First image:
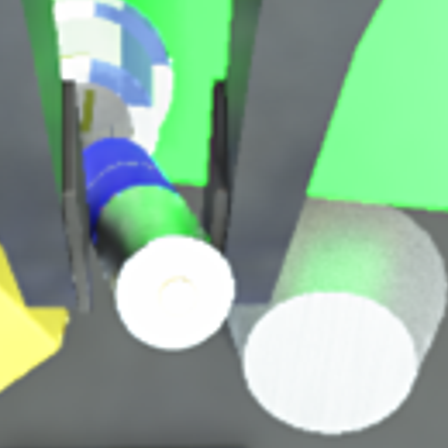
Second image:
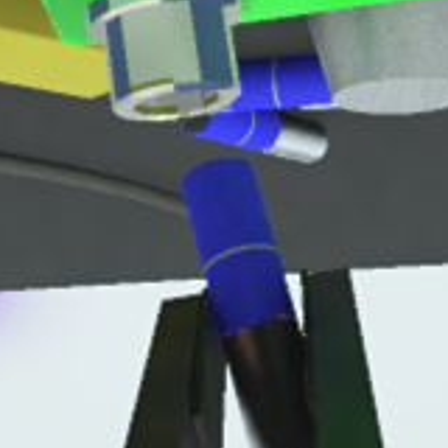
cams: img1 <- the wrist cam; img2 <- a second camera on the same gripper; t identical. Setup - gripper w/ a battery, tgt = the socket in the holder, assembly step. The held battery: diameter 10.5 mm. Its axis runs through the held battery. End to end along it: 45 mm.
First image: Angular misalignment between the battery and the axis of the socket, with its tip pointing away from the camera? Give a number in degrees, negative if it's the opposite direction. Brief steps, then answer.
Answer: Tip at x=114, y=181
30 mm back along its center line: x=152, y=251
If it were straight, that would be at x=112, y=329
The difference has a component of 71.3 px toward the camera
At about 8.44 px/mm, that's 71.3 / 8.44 = 8.4 mm
Its back end leans asin(8.4 / 30) = 16° that way, so its tip points away from the camera
So: 16

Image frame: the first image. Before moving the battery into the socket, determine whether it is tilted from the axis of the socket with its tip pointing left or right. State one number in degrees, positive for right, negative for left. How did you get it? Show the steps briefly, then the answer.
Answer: Tip at x=114, y=181
30 mm back along its center line: x=152, y=251
If it were straight, that would be at x=112, y=329
The difference has a component of 36.7 px right
At about 10.02 px/mm, that's 36.7 / 10.02 = 3.7 mm
Its back end leans asin(3.7 / 30) = 7° that way, so its tip points left
So: -7
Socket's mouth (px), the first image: x=82, y=129
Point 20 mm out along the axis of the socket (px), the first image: x=78, y=213
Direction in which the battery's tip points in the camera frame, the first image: [-0.15, -0.41, 0.90]
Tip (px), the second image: x=216, y=175
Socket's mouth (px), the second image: x=177, y=103
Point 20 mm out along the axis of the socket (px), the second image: x=197, y=241
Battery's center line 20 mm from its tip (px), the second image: x=252, y=304
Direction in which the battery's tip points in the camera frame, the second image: [-0.26, -0.83, 0.50]
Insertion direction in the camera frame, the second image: [-0.16, -0.96, 0.24]
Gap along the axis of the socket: 11.1 mm
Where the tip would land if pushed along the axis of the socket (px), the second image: x=205, y=99
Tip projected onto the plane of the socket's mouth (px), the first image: x=115, y=136

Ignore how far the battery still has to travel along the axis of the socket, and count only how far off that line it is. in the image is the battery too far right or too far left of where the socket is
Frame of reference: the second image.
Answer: too far right

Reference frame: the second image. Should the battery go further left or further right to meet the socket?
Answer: left
